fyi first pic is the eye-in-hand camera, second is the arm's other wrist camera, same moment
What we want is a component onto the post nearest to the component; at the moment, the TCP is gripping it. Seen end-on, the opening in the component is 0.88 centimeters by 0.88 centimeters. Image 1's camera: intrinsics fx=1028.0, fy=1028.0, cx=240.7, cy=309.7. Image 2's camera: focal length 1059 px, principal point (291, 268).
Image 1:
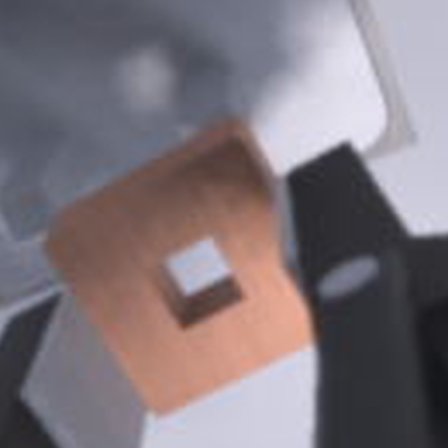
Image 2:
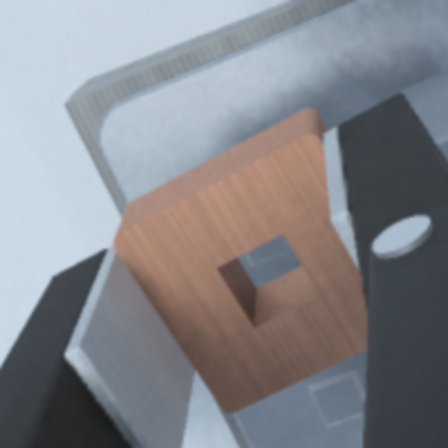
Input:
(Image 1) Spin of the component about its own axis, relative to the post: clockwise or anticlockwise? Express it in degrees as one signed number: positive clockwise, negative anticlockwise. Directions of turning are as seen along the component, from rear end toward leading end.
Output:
-6

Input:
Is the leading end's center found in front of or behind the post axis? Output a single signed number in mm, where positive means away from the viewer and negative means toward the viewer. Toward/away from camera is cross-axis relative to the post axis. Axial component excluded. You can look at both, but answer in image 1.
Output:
8.2
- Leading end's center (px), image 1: (199, 251)
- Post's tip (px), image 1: (213, 140)
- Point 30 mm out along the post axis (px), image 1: (208, 206)
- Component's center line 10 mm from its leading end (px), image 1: (196, 281)
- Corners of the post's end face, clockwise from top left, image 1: (183, 128), (226, 110), (243, 152), (201, 169)
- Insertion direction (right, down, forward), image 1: [0.00, -0.41, 0.91]
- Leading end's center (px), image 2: (270, 245)
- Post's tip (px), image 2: (264, 236)
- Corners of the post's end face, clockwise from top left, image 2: (234, 224), (276, 208), (293, 247), (252, 263)
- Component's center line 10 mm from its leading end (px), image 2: (268, 277)
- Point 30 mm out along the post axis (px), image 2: (258, 324)
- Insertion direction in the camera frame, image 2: [0.00, -0.39, 0.92]
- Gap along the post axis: 23.9 mm
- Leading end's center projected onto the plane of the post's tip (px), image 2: (273, 184)
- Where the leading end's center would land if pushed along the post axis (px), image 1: (205, 194)

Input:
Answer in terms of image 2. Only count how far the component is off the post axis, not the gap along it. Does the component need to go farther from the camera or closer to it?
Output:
Farther from the camera, by 8.2 mm.

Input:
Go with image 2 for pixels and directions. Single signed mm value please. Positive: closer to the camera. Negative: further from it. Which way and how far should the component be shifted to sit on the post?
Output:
-8.2
